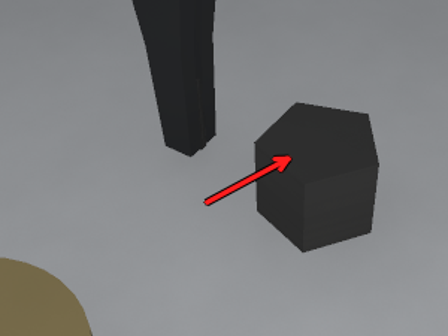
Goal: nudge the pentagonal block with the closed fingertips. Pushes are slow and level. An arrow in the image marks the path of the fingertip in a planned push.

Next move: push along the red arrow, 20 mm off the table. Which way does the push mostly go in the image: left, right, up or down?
right

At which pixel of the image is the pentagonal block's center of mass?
[318, 175]

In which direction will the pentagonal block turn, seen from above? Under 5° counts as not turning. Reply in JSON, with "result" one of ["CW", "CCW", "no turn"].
{"result": "CW"}
